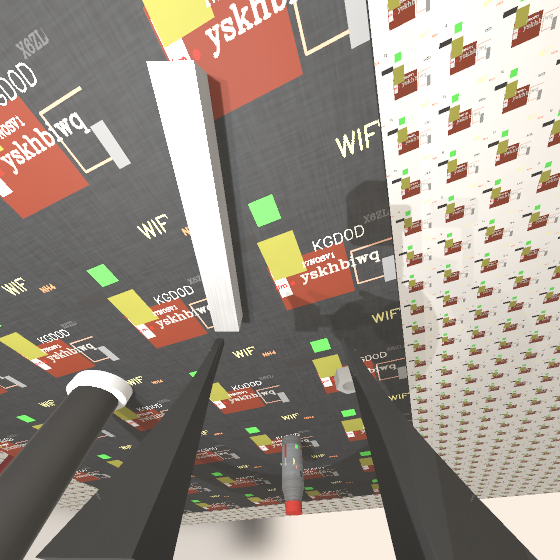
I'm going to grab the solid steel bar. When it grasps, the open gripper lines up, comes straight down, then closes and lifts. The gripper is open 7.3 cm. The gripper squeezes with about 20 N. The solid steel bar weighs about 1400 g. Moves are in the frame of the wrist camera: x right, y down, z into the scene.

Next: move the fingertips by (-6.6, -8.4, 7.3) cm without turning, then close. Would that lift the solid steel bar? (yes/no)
yes

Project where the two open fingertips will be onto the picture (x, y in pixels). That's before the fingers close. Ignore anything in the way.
(175, 232) and (250, 232)

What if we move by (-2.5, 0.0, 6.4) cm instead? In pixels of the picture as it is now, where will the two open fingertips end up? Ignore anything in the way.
(215, 320) and (294, 320)

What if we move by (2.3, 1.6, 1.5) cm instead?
(263, 357) and (369, 356)

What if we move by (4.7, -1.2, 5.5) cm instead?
(293, 309) and (376, 309)

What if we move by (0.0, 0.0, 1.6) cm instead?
(229, 334) and (335, 333)
